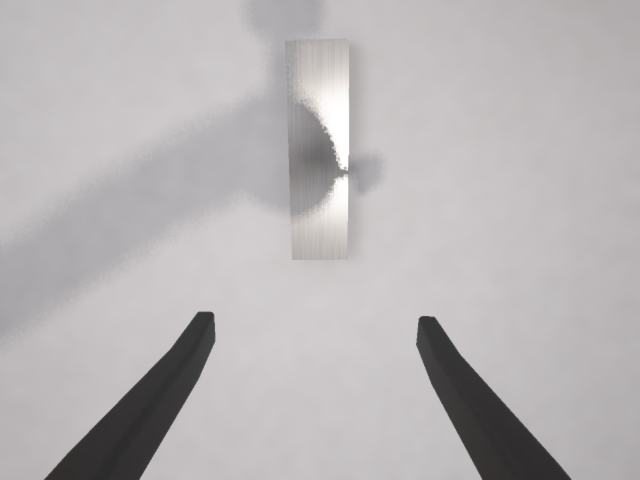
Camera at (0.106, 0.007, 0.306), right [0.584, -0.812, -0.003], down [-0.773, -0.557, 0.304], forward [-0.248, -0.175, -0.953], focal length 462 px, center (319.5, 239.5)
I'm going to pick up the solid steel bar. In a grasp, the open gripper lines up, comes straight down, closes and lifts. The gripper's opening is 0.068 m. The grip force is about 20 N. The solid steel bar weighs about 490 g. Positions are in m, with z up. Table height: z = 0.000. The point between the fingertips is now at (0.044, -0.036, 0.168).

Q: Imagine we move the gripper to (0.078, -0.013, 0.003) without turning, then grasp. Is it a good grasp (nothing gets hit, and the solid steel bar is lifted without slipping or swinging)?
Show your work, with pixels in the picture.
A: Open fingertips: (268, 148) and (373, 150)
Their height above the table: 0.003 m
Way in: clear.
The fingers overlap it by 0.010 m from their tips.
Width at the pads: 0.037 m
Once gripped, the pads press on it head-on.
Weight: about 490 g
Center of mass: (318, 156), 0.004 m horizontally from the middle of where it's gripped
The pads can hold that.
Answer: Yes.
